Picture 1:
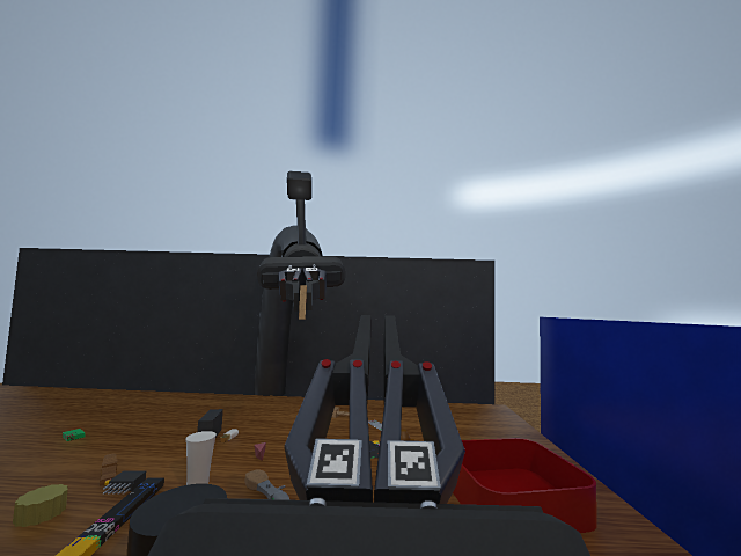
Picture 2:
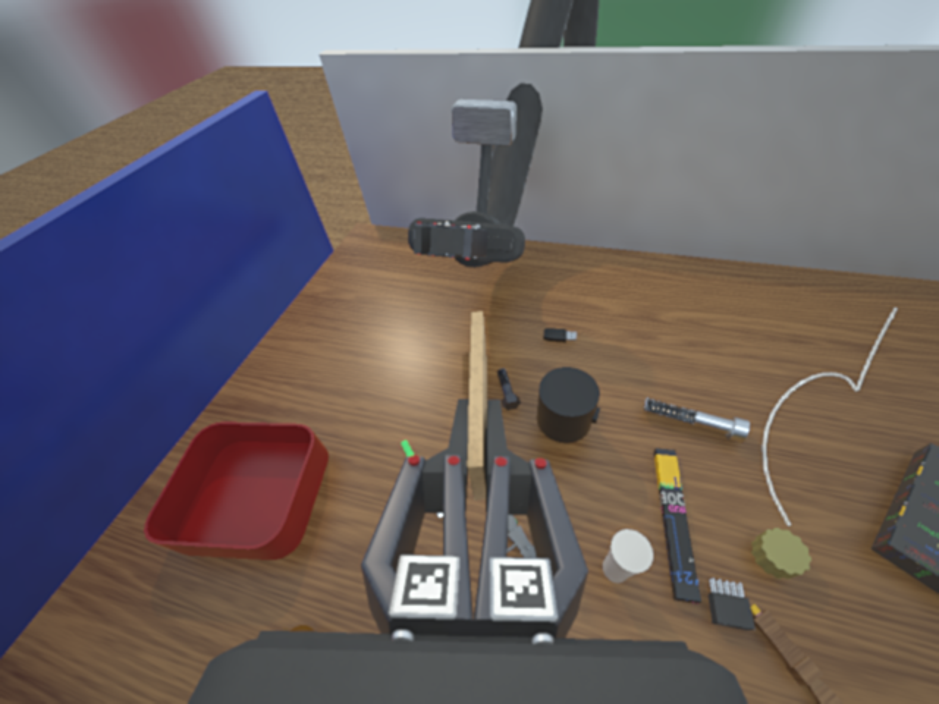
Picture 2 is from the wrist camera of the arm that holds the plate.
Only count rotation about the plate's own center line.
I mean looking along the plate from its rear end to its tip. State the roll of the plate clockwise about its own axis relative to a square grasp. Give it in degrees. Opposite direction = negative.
-4.9

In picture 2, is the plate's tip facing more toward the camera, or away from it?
Away
